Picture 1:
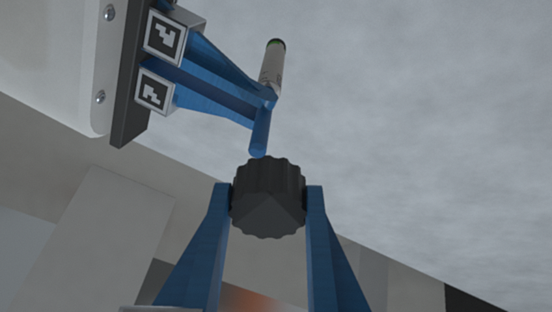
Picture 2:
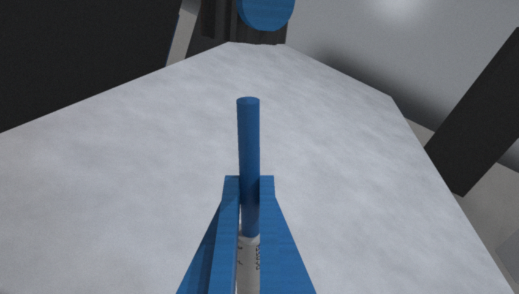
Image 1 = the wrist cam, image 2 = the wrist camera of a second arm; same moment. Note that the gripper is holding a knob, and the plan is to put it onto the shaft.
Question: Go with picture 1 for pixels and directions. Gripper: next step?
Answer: Tilt the knob's tail end 3° left and 7° towards the camera, pivoting on its leading end. Move the knob 5.6 mm left. Then push it straight on.
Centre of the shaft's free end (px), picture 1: [257, 150]
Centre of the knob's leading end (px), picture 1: [269, 181]
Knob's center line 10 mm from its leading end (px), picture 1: [268, 206]
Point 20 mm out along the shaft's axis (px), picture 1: [250, 188]
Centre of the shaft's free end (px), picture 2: [248, 100]
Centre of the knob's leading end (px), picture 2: [243, 37]
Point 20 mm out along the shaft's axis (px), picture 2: [246, 22]
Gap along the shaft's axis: 15.3 mm
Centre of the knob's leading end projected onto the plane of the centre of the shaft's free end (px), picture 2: [244, 93]
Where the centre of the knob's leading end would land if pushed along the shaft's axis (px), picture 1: [272, 153]
